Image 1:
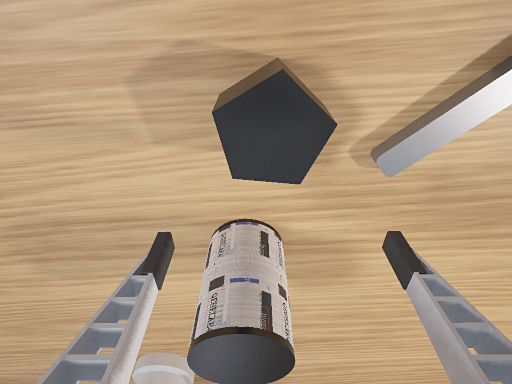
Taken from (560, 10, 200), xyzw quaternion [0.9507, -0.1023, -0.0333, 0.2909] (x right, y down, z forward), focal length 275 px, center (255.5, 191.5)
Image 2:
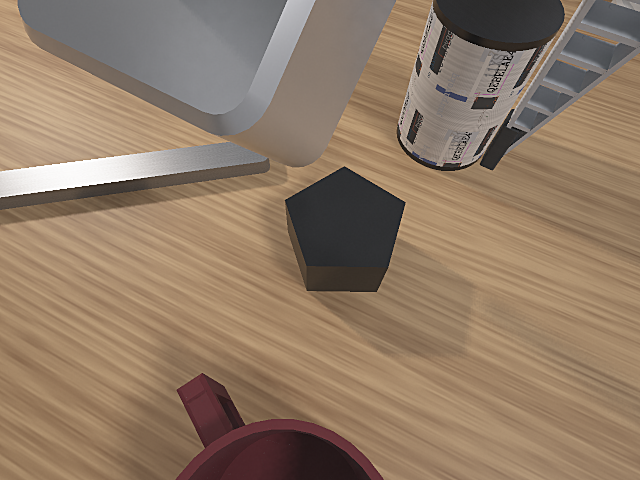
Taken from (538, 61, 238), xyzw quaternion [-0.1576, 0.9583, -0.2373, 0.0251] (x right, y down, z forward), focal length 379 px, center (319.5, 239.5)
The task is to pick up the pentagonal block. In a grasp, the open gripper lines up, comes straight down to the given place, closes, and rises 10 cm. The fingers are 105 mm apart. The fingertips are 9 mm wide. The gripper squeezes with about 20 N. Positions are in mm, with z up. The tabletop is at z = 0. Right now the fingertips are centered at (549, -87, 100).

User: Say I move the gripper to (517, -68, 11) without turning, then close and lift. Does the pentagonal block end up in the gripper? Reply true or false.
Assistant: false

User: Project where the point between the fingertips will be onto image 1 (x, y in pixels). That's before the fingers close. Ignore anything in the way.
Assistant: (223, 143)
